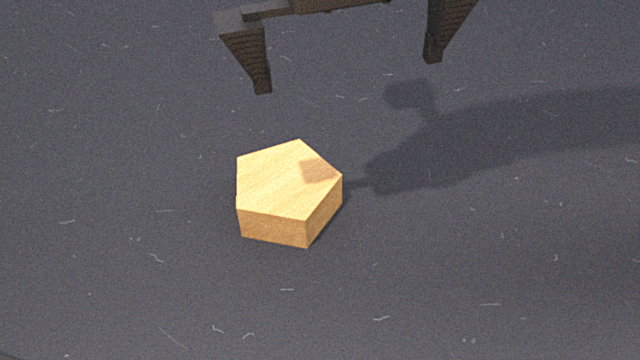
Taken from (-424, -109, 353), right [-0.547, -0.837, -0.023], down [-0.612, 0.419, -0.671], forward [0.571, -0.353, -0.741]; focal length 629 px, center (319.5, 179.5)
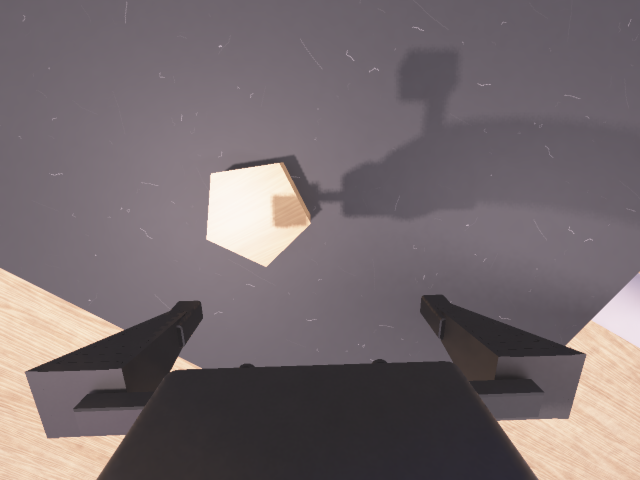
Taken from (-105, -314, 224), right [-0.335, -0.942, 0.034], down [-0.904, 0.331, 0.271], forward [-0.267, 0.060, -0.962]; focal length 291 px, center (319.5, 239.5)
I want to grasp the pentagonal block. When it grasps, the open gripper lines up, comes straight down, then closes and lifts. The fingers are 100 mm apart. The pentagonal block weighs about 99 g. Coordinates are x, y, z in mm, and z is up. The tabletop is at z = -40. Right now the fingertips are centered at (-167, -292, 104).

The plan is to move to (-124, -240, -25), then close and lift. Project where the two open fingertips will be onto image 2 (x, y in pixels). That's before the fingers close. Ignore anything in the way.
(177, 211) and (295, 209)

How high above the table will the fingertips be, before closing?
15 mm

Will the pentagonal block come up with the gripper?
No
